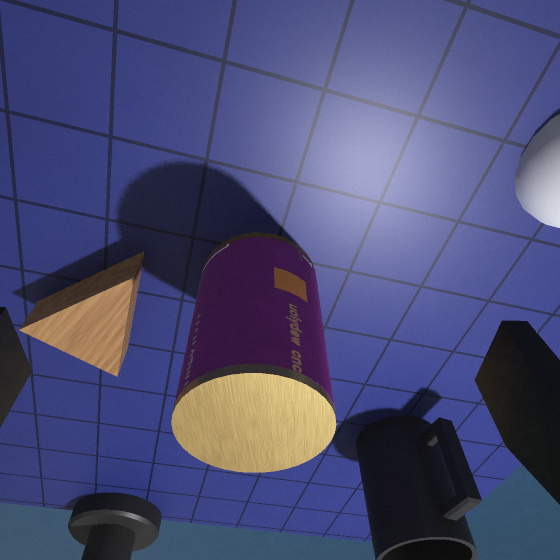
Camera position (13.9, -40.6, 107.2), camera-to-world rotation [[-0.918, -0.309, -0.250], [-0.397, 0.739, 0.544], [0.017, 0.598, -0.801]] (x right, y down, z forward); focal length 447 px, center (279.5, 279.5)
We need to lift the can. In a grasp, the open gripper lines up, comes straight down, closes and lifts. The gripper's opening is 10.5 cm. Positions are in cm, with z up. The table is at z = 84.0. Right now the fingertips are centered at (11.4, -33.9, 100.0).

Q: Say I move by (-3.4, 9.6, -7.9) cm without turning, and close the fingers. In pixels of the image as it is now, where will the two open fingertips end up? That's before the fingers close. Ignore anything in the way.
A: (148, 376) and (358, 380)

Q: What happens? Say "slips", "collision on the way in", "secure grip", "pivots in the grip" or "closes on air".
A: secure grip

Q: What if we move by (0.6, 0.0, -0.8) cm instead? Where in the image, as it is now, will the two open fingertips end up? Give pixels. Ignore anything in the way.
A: (7, 308) and (452, 319)

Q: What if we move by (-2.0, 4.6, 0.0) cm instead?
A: (81, 466) and (441, 470)

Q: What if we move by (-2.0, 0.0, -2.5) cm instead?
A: (137, 297) and (509, 307)

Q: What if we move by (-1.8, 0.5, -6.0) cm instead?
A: (152, 243) and (452, 253)
